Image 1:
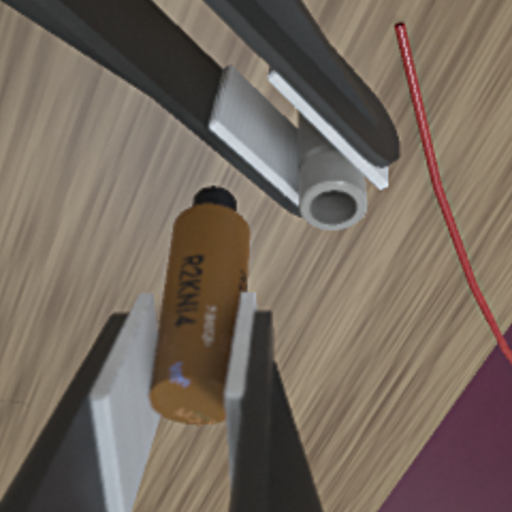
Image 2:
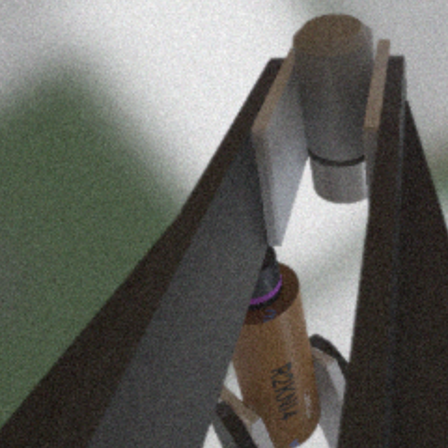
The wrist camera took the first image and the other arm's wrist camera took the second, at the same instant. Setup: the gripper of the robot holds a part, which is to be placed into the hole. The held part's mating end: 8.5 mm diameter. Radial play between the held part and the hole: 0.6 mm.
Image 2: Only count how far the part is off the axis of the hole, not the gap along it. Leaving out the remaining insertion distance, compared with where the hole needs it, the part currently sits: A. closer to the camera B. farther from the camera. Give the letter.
A
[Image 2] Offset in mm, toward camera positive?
13.5 mm
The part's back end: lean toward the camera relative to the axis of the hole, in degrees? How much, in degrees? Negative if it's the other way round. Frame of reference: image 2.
1
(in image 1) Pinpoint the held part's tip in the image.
(215, 201)
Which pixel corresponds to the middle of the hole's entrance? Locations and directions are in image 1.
(333, 207)
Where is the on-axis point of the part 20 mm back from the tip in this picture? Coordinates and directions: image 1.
(207, 278)
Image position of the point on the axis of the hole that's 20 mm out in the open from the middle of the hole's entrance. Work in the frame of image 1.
(337, 284)
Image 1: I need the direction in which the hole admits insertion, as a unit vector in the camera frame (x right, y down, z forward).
[-0.03, -0.80, 0.60]
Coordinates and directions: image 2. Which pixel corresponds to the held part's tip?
(251, 257)
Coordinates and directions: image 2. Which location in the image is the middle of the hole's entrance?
(348, 181)
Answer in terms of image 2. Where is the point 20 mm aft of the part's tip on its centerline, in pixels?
(267, 333)
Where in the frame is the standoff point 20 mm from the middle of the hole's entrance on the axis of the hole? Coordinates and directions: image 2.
(355, 253)
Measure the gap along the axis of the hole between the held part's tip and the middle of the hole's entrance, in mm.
1.0
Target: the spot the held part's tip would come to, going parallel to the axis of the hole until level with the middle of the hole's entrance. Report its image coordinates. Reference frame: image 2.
(250, 253)
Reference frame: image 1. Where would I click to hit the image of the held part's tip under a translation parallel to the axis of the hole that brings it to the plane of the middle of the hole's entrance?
(215, 198)
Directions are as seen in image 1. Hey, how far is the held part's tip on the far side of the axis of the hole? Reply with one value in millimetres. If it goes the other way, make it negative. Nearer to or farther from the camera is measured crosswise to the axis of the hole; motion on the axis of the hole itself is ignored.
-2.1
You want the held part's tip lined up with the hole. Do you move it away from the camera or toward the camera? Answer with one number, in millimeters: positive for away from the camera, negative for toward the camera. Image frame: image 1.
2.1
